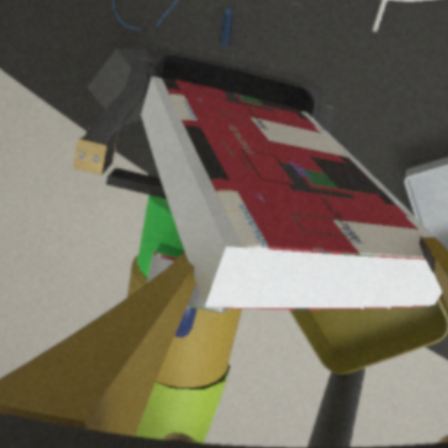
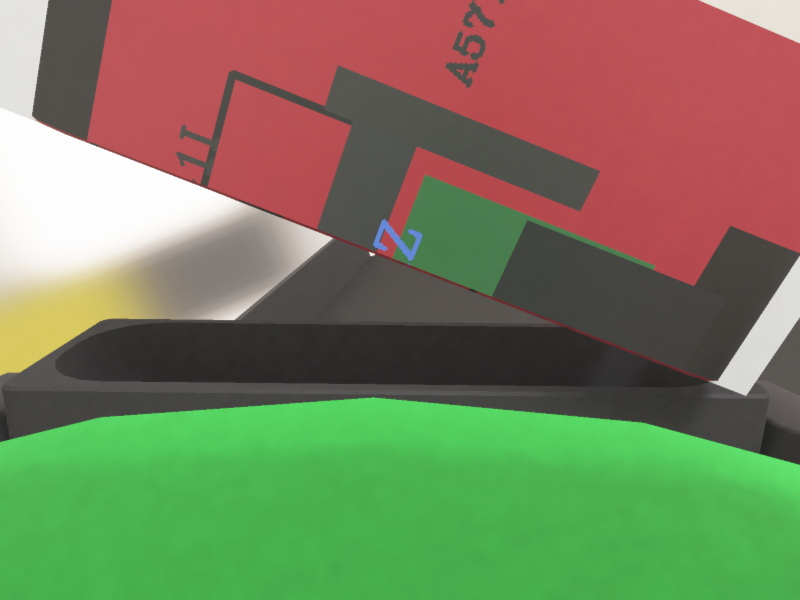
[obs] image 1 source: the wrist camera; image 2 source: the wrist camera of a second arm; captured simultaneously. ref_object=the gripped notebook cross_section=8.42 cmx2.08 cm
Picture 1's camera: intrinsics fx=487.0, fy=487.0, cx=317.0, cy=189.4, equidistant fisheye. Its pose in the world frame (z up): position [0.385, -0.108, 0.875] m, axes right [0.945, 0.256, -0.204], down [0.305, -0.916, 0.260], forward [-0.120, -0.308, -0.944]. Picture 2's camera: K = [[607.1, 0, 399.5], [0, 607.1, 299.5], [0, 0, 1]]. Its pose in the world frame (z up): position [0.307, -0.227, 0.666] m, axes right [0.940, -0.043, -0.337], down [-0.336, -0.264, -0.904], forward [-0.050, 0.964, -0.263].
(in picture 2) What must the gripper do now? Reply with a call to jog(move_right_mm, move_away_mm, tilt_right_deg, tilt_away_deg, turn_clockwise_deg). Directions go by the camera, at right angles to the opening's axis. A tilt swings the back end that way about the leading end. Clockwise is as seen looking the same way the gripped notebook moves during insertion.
jog(-0.3, 7.7, -20, 7, -4)
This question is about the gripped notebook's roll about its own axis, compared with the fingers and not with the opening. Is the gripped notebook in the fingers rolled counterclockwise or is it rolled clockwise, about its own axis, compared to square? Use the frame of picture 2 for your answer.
clockwise
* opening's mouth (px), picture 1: (233, 92)
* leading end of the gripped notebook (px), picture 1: (229, 113)
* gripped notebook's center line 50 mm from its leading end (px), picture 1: (263, 160)
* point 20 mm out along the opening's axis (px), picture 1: (232, 98)
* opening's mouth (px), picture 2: (389, 350)
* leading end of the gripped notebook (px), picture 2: (393, 233)
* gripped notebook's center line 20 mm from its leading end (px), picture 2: (459, 62)
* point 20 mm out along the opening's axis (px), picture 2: (391, 203)
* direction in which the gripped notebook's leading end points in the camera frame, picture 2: [-0.35, 0.87, 0.35]
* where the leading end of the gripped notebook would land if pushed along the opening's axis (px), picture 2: (391, 372)
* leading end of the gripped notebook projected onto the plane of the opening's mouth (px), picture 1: (230, 106)
